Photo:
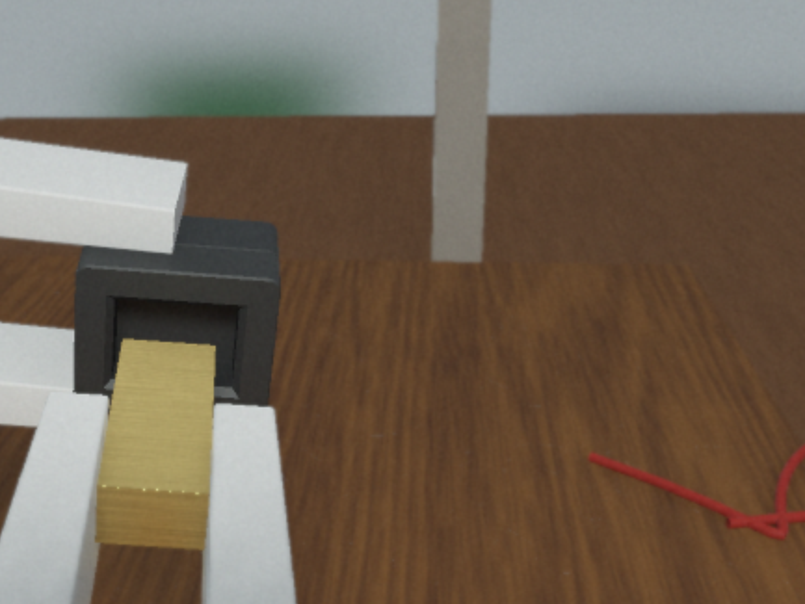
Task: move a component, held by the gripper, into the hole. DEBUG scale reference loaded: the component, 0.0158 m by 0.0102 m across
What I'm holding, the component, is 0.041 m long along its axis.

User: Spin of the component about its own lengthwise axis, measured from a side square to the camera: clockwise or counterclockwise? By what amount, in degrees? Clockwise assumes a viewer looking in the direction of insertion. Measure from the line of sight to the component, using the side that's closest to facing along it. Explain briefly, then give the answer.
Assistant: Across its leading end, its midline runs from [121, 364] to [213, 370]
Square to the camera, that would run from [121, 362] to [213, 372]
So it's rolled about 2° counterclockwise
So: Counterclockwise, 2 deg
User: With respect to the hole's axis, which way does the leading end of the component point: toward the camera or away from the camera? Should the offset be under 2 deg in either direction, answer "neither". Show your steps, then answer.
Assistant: If it were straight, the component would be seen about 32° from end-on
It's seen about 32° from end-on
Its rear end leans 32 - 32 = 0°
So: neither
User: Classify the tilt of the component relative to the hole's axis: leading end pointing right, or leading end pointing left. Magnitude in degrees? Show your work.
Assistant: Leading end at [167, 367]
30 mm back along its center line: [156, 472]
If it were straight, that would be at [156, 471]
The difference has a component of 0.3 px right
At about 6.68 px/mm, that's 0.3 / 6.68 = 0.0 mm
Its rear end leans asin(0.0 / 30) = 0° that way
So: 0 deg
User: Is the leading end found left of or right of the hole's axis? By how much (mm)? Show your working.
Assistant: Leading end at [167, 367], hole at [174, 348]
Gap along the axis ≈ 11.6 mm
Pushed straight in, it lands at [171, 333]
Its miss has a component of 4.4 px left
Scale that way ≈ 5.5 px/mm
Offset = 4.4 / 5.5 = 0.8 mm
So: Left, 0.8 mm
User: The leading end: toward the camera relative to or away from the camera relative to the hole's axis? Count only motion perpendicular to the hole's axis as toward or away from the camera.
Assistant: Toward
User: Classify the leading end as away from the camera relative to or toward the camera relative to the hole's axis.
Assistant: Toward
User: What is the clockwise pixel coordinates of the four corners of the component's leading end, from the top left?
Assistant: [122, 338], [215, 345], [211, 395], [120, 388]
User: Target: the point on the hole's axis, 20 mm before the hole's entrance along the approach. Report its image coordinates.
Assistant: [167, 408]
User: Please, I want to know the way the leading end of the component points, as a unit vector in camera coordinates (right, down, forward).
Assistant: [0.02, -0.47, 0.88]
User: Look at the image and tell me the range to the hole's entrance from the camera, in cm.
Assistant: 21.4 cm
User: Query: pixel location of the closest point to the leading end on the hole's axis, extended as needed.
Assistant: [170, 382]
